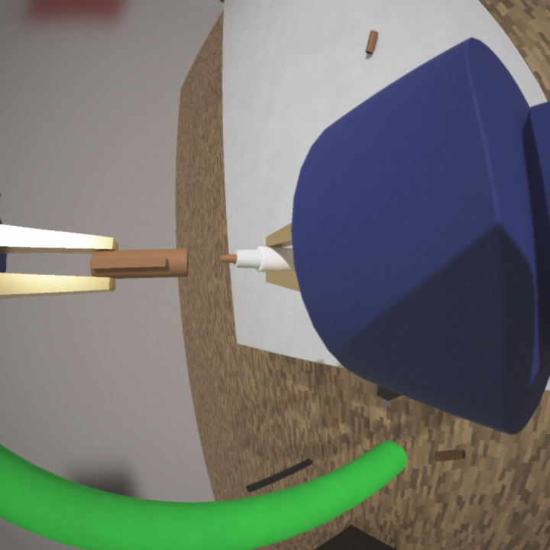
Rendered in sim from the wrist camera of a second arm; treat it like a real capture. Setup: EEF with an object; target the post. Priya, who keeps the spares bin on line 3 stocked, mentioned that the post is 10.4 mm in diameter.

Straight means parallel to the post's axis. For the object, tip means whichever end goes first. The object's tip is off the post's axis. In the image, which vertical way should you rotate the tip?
Down

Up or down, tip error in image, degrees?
Up 2°

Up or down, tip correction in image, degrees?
Down 2°

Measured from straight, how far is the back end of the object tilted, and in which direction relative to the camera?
7°, away from the camera

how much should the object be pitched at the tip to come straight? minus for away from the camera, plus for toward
-7°

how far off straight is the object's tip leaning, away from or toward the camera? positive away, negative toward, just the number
-7°

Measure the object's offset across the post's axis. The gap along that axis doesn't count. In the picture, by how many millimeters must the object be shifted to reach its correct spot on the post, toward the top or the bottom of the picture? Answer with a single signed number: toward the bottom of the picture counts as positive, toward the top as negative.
-2.4 mm

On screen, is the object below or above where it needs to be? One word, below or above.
below
